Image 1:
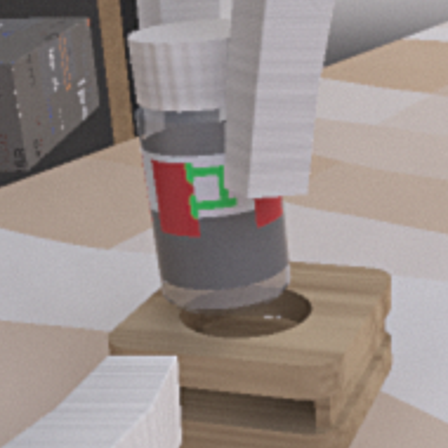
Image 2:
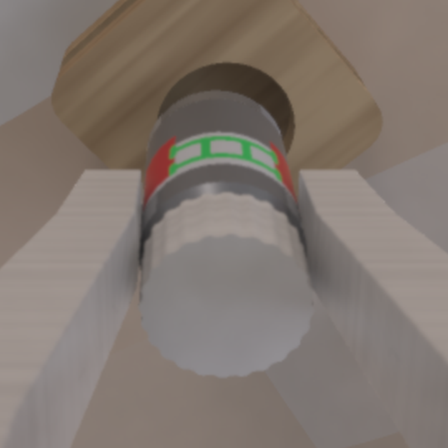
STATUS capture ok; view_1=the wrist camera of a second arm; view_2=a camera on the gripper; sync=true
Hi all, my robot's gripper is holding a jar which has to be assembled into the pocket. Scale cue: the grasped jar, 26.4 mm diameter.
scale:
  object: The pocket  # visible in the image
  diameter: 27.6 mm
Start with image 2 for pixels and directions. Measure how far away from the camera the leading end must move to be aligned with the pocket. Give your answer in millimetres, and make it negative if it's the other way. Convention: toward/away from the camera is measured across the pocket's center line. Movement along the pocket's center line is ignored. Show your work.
Image 2: leading end at (214, 149), pocket at (225, 128)
Image 1: leading end at (227, 292), pocket at (246, 310)
Let g be the gap along the axis, d the offset away from image 2's camera, and s the offset to the right in image 2
s ≈ -2.8 mm
In image 2 it looks 3.6 mm out along the axis: 0.39 g + 0.92 d + 0.02 s = 3.6
In image 1 it looks 3.9 mm out along the axis: 0.92 g - 0.23 d - 0.32 s = 3.9
Solving: g = 3.9 mm, d = 2.3 mm
=> -2.3

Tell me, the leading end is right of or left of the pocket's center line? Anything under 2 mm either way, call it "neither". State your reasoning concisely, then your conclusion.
Leading end at (214, 149), pocket at (225, 128)
Gap along the axis ≈ 3.9 mm
Pushed straight in, it lands at (213, 141)
Its miss has a component of 13.9 px left
Scale that way ≈ 5.04 px/mm
Offset = 13.9 / 5.04 = 2.8 mm
=> Left

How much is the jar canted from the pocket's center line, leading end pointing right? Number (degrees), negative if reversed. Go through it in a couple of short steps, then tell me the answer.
Leading end at (214, 149)
50 mm back along its center line: (225, 298)
If it were straight, that would be at (234, 288)
The difference has a component of 9.8 px left
At about 6.89 px/mm, that's 9.8 / 6.89 = 1.4 mm
Its tail end leans asin(1.4 / 50) = 2° that way, so its leading end points right
=> 2

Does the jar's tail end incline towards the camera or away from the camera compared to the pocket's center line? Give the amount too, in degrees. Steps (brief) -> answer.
Leading end at (214, 149)
50 mm back along its center line: (225, 298)
If it were straight, that would be at (234, 288)
The difference has a component of 8.8 px away from the camera
At about 5.81 px/mm, that's 8.8 / 5.81 = 1.5 mm
Its tail end leans asin(1.5 / 50) = 2° that way, so its leading end points towards the camera
=> Away, 2°
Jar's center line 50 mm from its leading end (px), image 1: (197, 44)
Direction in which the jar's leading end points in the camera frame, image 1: [0.06, 0.89, 0.44]
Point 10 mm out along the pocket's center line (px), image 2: (229, 149)
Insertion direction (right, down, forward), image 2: [-0.02, -0.44, 0.90]
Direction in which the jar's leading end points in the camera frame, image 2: [0.00, -0.47, 0.88]
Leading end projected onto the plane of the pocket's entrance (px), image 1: (229, 310)
